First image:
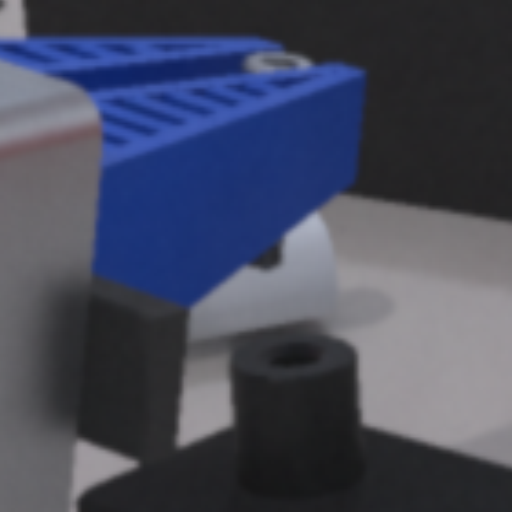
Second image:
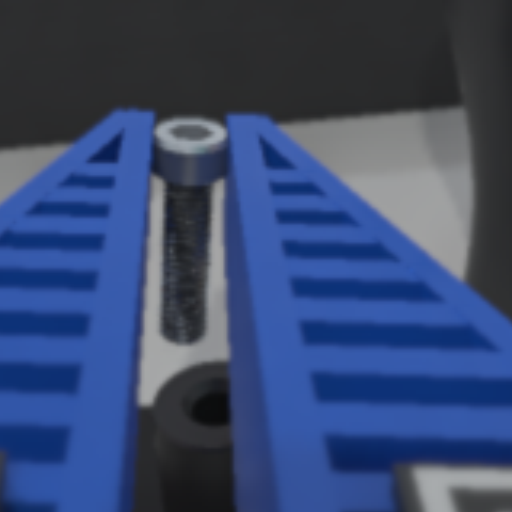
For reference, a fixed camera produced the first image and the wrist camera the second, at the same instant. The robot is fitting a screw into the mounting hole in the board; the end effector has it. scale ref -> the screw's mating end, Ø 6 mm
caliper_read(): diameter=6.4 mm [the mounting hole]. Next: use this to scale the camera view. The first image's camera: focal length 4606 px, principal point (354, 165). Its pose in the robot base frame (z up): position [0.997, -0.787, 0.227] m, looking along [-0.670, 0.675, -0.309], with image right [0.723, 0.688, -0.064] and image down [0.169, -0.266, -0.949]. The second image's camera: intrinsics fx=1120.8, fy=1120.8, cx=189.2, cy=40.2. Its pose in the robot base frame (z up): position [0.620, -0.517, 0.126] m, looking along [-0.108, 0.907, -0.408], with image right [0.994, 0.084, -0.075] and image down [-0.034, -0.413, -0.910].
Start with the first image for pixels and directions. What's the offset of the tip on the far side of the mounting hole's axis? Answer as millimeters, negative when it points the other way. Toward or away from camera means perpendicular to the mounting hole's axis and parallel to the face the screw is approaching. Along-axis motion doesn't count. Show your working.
The first image: tip at (259, 263), mounting hole at (292, 355)
The second image: tip at (182, 333), mounting hole at (216, 401)
Let g be the gap along the axis, d the offset away from the first image's camera, and s the offset to the right in the first image
s ≈ -3.3 mm
In the first image it looks 11.7 mm out along the axis: 0.94 g + 0.35 d = 11.7
In the second image it looks -3.3 mm across the axis (right is positive): -0.63 d + 0.78 s = -3.3
Solving: g = 12.0 mm, d = 1.2 mm
=> 1.2
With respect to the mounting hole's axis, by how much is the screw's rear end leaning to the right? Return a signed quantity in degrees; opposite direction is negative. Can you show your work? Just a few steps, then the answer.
Tip at (259, 263)
20 mm back along its center line: (274, 109)
If it were straight, that would be at (248, 109)
The difference has a component of 26.6 px to the right
At about 8.07 px/mm, that's 26.6 / 8.07 = 3.3 mm
Its rear end leans asin(3.3 / 20) = 9° that way, so its tip points to the left
=> 9
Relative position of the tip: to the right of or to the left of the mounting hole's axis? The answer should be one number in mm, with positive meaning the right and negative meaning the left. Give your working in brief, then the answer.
Tip at (259, 263), mounting hole at (292, 355)
Gap along the axis ≈ 12.0 mm
Pushed straight in, it lands at (266, 353)
Its miss has a component of 26.1 px to the left
Scale that way ≈ 7.94 px/mm
Offset = 26.1 / 7.94 = 3.3 mm
=> -3.3
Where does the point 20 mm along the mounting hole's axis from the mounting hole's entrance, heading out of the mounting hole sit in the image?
(281, 203)
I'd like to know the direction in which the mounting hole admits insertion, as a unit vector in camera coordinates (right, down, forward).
[0.06, 0.95, 0.31]
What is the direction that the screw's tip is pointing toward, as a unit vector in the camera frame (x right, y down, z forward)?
[-0.10, 0.95, 0.28]
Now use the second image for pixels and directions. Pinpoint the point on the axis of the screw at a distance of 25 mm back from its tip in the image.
(190, 140)
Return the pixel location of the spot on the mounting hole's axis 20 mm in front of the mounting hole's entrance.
(205, 270)
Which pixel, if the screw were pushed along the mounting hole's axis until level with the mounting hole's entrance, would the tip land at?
(190, 410)
